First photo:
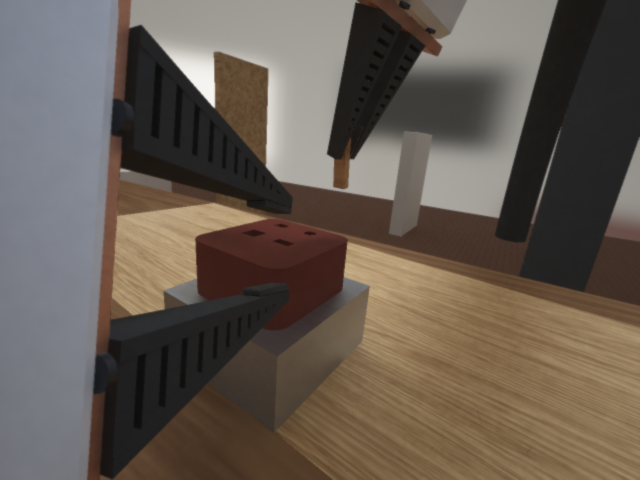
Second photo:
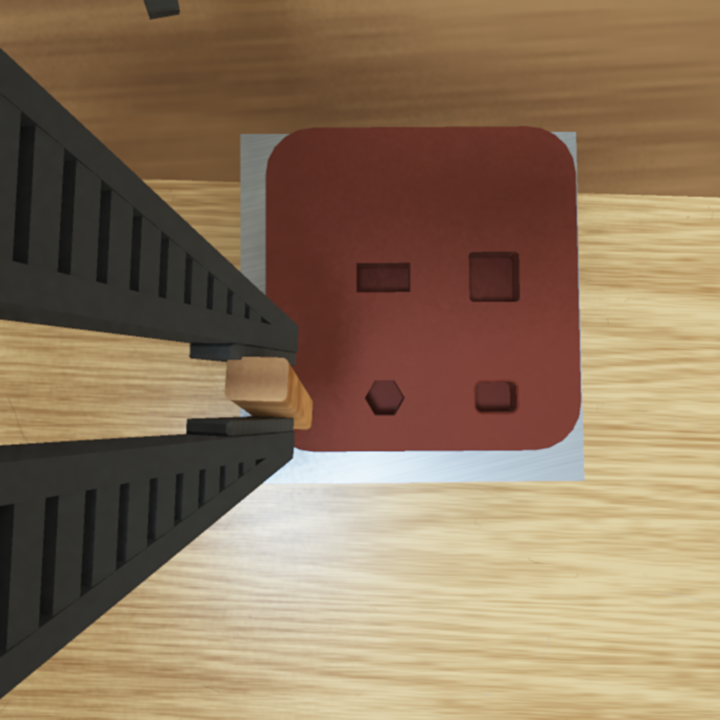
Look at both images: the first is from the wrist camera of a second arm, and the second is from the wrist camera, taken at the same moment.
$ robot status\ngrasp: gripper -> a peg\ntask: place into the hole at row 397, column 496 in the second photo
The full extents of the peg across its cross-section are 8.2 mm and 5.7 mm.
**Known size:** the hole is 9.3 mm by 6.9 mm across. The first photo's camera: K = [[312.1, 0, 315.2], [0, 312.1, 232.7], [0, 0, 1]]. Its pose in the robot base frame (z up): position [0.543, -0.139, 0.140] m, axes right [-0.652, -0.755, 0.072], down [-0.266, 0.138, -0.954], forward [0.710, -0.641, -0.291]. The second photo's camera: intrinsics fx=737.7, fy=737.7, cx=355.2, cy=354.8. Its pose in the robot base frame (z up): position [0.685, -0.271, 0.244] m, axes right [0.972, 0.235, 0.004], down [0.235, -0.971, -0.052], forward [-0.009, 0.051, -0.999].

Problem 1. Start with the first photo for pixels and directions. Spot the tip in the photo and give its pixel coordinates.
(340, 187)

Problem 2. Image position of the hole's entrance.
(281, 225)

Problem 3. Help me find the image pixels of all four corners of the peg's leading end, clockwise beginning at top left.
(332, 187), (337, 184), (348, 187), (343, 189)

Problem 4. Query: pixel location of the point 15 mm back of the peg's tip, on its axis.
(341, 162)

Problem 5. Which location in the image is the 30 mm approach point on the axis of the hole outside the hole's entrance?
(283, 183)

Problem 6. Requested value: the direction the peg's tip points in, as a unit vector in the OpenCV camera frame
[-0.01, 0.91, 0.42]

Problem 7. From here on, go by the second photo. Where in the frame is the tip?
(289, 412)

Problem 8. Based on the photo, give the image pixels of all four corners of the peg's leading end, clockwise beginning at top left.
(267, 396), (312, 397), (311, 429), (265, 428)

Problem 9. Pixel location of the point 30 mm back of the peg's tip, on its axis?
(263, 386)

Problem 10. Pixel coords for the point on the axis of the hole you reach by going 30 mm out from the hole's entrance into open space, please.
(528, 397)

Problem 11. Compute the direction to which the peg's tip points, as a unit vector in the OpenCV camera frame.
[0.03, 0.20, 0.98]

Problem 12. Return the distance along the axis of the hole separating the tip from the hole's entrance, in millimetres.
33.4 mm

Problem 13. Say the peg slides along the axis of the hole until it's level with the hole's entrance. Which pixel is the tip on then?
(302, 408)

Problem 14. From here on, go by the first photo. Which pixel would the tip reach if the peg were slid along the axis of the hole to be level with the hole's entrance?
(335, 239)

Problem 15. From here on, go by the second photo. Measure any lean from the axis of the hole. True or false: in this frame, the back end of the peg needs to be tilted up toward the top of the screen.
False

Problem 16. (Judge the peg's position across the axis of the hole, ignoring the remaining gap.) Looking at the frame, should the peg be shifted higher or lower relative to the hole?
Higher

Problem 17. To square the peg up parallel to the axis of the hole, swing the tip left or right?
Left

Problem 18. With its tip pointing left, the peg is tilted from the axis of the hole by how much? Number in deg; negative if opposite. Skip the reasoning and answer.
-2
